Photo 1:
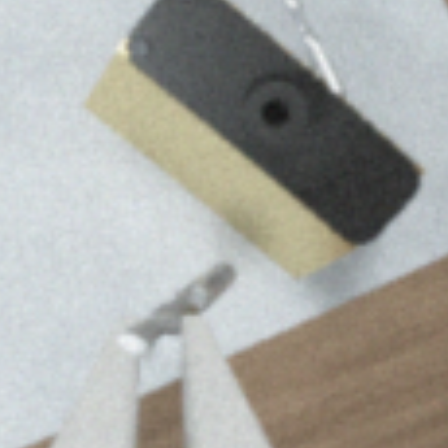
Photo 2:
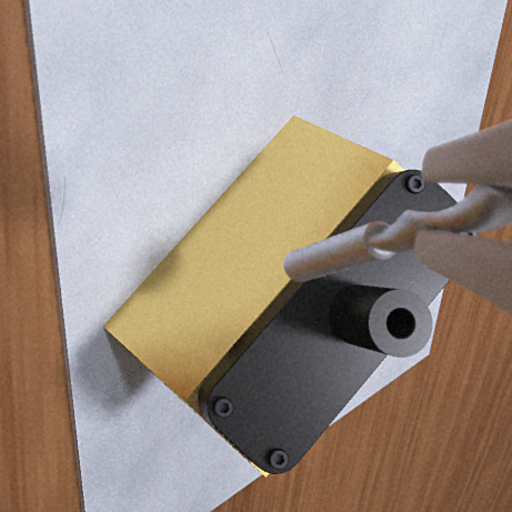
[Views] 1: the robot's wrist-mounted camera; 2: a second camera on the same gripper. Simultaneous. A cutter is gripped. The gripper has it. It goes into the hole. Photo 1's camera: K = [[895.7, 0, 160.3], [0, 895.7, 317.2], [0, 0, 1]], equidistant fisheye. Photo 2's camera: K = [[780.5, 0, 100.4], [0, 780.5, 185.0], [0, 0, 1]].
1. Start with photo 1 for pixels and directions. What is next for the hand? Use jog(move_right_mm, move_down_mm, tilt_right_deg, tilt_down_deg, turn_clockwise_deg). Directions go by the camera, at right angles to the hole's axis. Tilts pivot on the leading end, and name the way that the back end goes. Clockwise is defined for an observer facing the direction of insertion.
jog(12.3, -37.3, 11, 7, 0)
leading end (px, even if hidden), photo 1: (223, 274)
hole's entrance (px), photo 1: (275, 113)
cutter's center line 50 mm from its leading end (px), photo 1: (168, 320)
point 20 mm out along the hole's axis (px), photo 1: (278, 123)
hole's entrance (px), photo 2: (400, 323)
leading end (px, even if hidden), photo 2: (296, 266)
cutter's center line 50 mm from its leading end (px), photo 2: (451, 218)
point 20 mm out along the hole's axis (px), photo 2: (445, 332)
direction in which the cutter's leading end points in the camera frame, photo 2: [-0.25, 0.25, 0.94]
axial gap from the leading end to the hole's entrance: 24.0 mm
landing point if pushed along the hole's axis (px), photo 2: (260, 263)
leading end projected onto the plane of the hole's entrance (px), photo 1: (226, 248)
